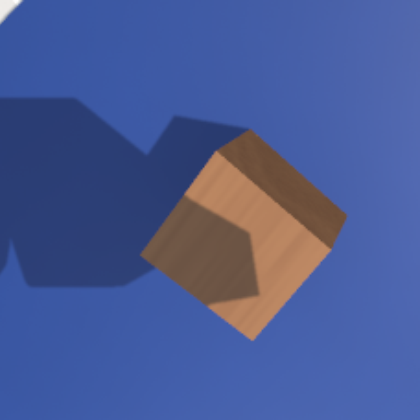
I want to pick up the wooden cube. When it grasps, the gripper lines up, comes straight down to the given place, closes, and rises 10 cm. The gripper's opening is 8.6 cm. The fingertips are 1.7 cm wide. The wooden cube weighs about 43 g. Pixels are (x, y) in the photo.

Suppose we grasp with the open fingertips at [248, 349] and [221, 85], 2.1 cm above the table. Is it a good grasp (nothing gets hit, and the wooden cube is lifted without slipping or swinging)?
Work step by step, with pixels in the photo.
Way in: clear.
The fingers overlap it by 2.1 cm from their tips.
Width at the pads: 5.8 cm
Once gripped, the pads press on it head-on.
Weight: about 43 g
Center of mass: [251, 233], 0.5 cm horizontally from the middle of where it's gripped
The pads can hold that.
Answer: Yes
